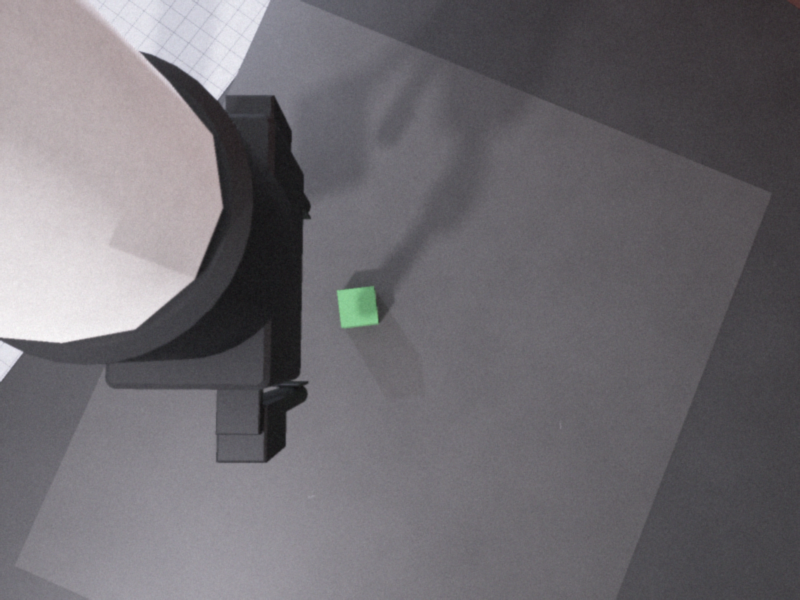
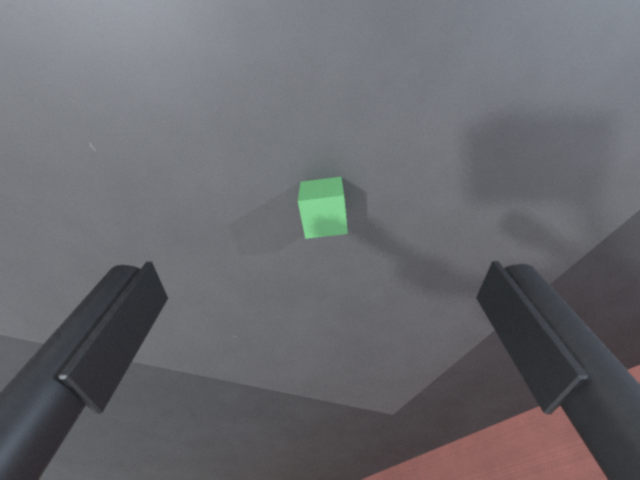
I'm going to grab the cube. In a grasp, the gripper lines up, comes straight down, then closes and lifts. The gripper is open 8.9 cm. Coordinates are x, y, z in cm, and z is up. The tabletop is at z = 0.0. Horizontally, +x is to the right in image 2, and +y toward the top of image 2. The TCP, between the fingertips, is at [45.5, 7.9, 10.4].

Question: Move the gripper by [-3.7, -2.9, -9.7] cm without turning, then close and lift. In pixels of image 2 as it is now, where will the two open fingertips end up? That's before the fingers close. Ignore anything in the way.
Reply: [188, 203] and [334, 203]

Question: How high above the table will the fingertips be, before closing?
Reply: 0.7 cm

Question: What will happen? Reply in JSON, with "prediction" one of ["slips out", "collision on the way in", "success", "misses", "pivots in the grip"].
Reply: {"prediction": "collision on the way in"}

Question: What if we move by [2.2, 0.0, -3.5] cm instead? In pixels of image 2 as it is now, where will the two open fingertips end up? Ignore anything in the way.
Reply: [262, 215] and [500, 214]
